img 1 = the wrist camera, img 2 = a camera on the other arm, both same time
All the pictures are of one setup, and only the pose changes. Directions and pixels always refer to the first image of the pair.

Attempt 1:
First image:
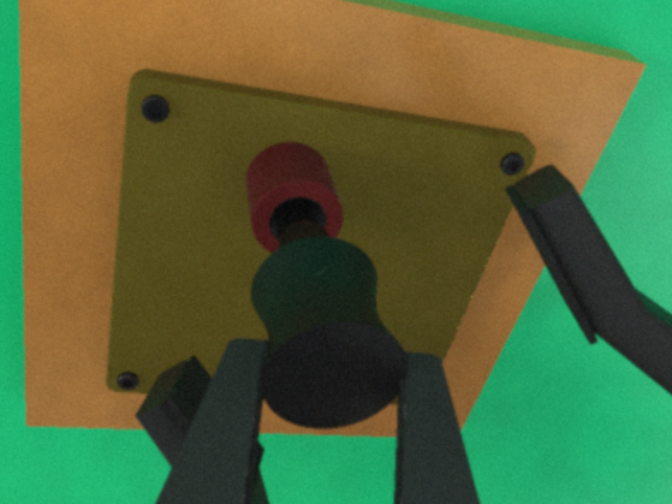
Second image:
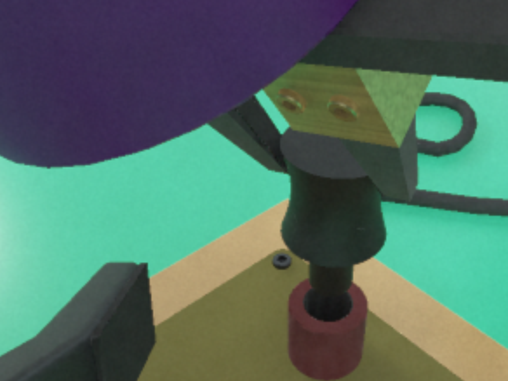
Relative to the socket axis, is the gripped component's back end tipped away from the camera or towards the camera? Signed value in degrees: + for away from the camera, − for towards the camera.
0
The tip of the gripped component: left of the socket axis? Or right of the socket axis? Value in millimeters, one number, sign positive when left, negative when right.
-0.2
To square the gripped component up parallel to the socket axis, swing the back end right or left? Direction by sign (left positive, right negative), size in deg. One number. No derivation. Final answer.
0
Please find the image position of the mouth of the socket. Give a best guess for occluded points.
[298, 221]
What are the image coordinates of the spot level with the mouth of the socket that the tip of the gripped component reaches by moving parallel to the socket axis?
[299, 221]

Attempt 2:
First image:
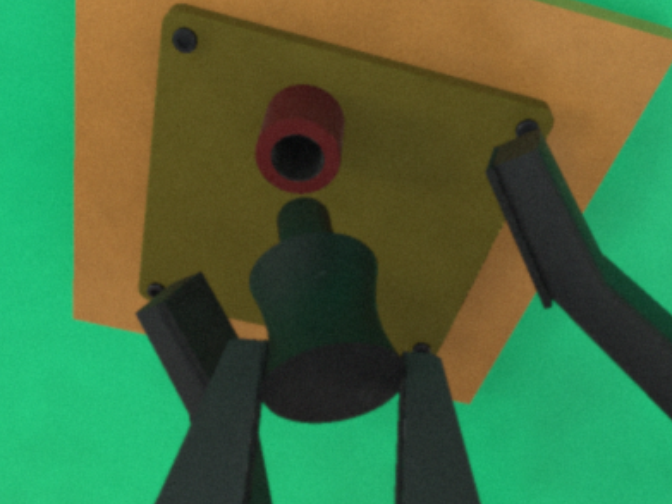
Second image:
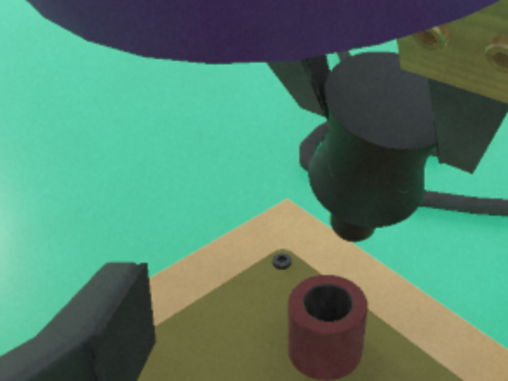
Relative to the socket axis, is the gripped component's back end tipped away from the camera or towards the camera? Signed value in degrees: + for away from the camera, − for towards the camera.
7
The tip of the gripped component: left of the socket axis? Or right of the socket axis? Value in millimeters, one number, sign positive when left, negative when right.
-2.8
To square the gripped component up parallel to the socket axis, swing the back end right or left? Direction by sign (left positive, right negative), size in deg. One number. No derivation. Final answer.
14
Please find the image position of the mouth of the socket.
[297, 158]
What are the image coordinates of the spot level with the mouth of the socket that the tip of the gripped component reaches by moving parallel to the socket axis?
[312, 150]

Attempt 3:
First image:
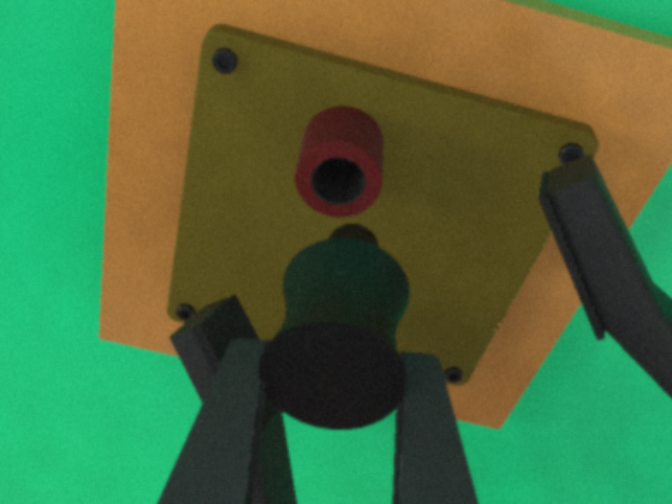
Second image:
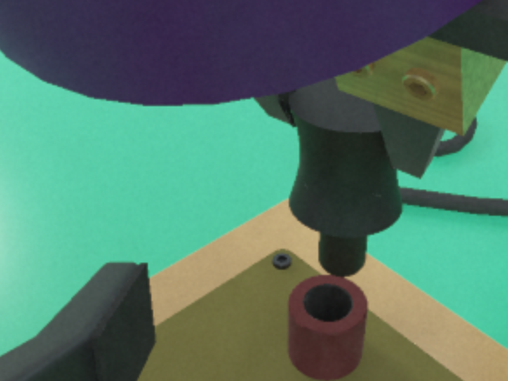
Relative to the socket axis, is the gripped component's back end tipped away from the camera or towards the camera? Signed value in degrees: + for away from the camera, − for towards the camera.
-3
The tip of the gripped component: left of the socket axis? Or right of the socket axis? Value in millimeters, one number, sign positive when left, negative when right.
-4.3
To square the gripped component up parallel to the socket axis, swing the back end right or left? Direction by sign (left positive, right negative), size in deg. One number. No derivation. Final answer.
-2
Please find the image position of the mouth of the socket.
[338, 181]
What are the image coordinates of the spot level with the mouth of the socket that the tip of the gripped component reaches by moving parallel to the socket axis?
[357, 194]

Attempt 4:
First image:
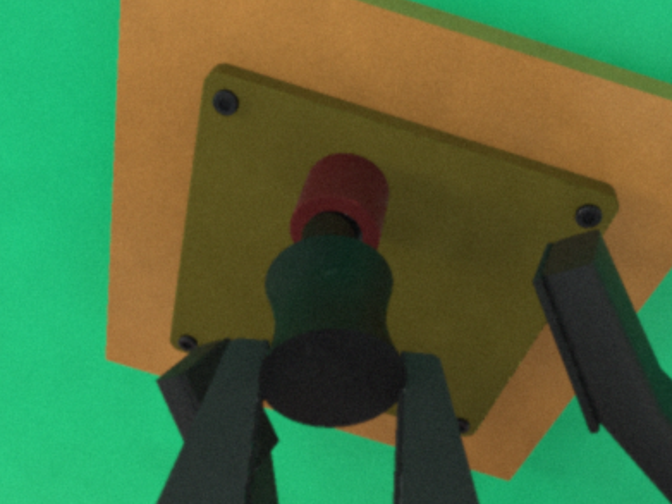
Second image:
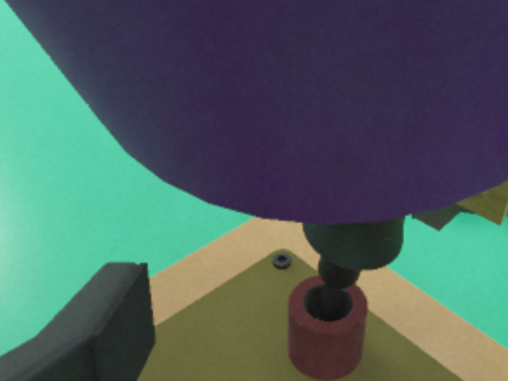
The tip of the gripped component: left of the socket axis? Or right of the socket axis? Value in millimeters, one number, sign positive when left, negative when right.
1.5
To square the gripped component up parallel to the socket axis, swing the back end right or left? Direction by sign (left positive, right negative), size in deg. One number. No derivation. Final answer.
11
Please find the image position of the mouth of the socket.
[334, 234]
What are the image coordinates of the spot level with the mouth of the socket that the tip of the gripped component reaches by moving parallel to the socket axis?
[332, 216]

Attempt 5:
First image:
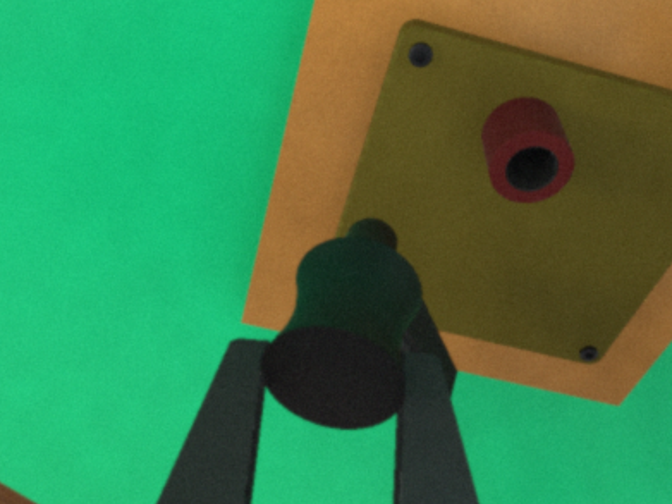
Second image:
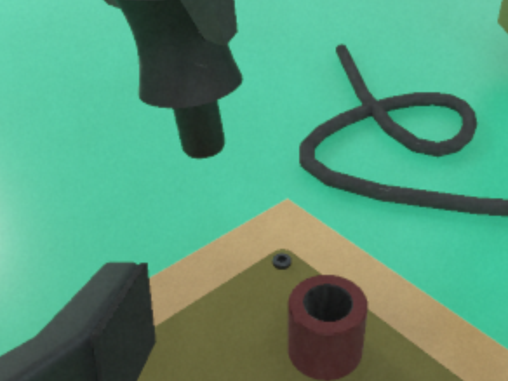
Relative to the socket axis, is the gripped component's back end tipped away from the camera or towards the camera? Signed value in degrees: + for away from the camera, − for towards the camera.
-2
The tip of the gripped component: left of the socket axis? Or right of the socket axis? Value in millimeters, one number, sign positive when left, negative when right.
33.4
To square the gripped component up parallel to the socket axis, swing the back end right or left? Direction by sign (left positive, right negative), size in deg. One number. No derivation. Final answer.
-8
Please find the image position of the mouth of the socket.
[531, 169]
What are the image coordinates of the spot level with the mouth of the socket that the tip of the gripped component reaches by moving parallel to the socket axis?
[375, 159]

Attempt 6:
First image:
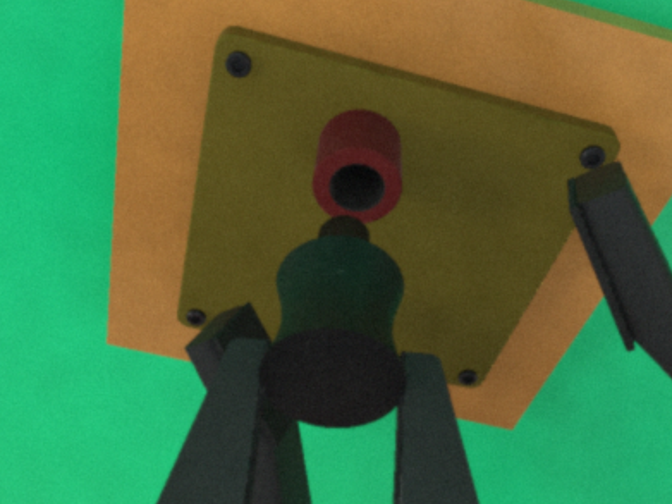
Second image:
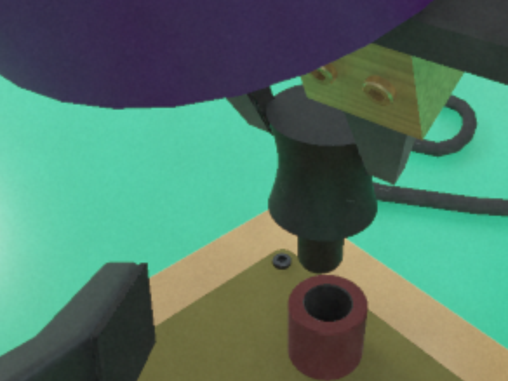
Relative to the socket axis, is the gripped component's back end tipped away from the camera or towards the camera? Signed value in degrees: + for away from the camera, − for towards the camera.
0
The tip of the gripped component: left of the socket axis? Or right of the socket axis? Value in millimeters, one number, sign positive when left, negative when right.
1.8
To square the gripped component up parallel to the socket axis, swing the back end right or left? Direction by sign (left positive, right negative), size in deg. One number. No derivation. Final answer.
0
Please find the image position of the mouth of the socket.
[357, 188]
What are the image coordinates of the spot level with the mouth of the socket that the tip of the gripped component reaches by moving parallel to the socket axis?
[347, 193]
